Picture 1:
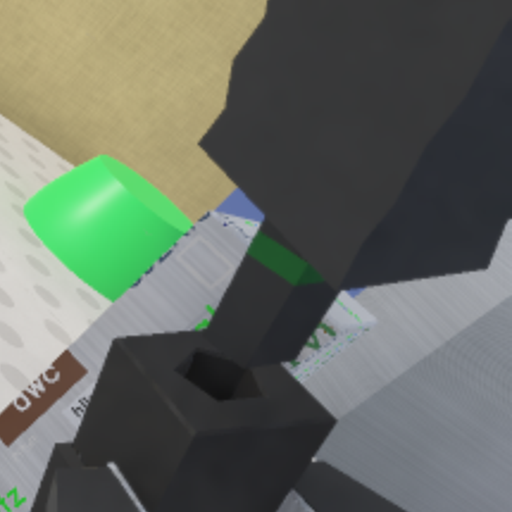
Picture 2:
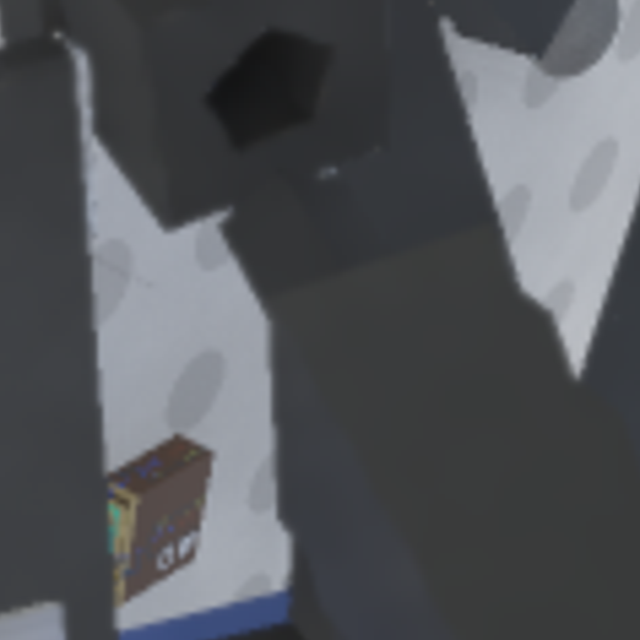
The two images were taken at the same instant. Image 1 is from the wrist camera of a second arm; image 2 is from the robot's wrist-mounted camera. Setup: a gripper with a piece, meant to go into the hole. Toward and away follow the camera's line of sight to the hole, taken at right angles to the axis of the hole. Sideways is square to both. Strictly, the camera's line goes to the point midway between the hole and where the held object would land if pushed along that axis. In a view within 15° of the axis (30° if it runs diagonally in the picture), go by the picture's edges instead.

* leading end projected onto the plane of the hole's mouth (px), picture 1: (216,401)

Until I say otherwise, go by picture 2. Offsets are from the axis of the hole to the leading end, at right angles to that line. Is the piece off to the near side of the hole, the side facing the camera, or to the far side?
far

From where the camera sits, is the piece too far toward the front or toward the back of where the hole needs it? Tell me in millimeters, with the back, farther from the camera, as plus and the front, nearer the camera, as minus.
+2.4 mm
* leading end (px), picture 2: (280,217)
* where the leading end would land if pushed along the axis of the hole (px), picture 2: (232,158)
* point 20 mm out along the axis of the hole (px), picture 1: (302,216)
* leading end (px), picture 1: (248,341)
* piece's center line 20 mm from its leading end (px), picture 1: (347,171)

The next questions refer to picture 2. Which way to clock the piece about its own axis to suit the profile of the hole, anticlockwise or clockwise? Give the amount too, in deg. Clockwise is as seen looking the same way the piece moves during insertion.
0 deg
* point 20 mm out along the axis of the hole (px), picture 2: (403,237)

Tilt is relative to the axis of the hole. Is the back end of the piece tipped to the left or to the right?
left

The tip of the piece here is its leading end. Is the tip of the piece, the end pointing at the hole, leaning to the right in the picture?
Yes
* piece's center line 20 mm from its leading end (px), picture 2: (394,415)
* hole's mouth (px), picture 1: (221,374)
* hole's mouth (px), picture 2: (271,90)

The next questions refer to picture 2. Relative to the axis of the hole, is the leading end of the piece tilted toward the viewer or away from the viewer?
toward
